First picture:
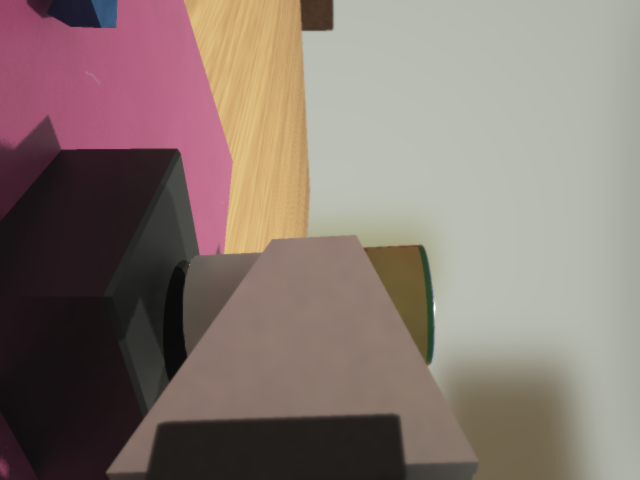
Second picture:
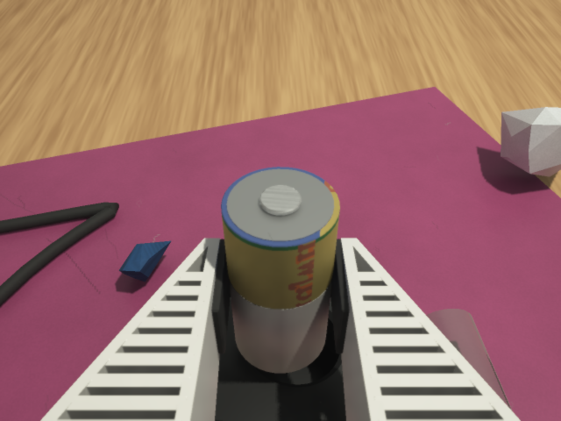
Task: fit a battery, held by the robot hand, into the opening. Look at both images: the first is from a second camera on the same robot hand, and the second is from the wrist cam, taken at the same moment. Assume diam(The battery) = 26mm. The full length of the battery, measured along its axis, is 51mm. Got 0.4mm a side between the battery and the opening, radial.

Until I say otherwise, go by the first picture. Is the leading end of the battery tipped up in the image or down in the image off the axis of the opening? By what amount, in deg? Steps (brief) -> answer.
Leading end at (198, 314)
50 mm back along its center line: (425, 304)
If it were straight, that would be at (425, 314)
The difference has a component of 10.0 px up in the image
At about 4.64 px/mm, that's 10.0 / 4.64 = 2.2 mm
Its back end leans asin(2.2 / 50) = 3° that way, so its leading end points down in the image
Answer: down, 3°

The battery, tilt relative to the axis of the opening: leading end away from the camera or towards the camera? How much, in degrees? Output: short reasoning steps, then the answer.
If it were straight, the battery would be seen about 76° from end-on
It's seen about 75° from end-on
Its back end leans 76 - 75 = 1° towards the camera, so its leading end points away from the camera
Answer: away, 1°

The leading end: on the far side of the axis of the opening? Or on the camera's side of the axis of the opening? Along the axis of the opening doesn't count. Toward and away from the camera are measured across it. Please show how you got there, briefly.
The first picture: leading end at (198, 314), opening at (183, 325)
The second picture: leading end at (280, 332), opening at (295, 338)
Let g be the gap along the axis, d the offset away from the first picture's camera, and s the offset downward in the first picture
s ≈ -2.5 mm
In the first picture it looks 3.1 mm out along the axis: 0.96 g + 0.27 d = 3.1
In the second picture it looks -4.5 mm across the axis (right is positive): 0.7 d + 0.72 s = -4.5
Solving: g = 4.3 mm, d = -3.9 mm
Answer: camera's side

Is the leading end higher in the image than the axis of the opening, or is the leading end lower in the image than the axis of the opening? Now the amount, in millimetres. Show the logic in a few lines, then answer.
Leading end at (198, 314), opening at (183, 325)
Gap along the axis ≈ 4.3 mm
Pushed straight in, it lands at (178, 314)
Its miss has a component of 11.1 px up in the image
Scale that way ≈ 4.51 px/mm
Offset = 11.1 / 4.51 = 2.5 mm
Answer: higher, 2.5 mm

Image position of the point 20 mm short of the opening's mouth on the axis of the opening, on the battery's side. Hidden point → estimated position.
(270, 325)

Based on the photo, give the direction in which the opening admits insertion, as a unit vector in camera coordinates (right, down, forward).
[-1.00, 0.00, 0.04]

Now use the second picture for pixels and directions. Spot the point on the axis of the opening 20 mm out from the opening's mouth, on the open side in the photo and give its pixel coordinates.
(300, 298)

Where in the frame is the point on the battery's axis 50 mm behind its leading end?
(280, 202)

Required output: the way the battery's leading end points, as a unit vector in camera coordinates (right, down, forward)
[0.00, 0.73, 0.68]

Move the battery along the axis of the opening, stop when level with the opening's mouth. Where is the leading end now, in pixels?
(279, 340)

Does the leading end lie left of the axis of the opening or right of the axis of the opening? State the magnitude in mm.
left, 4.6 mm

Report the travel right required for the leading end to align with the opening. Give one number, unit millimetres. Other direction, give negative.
4.6
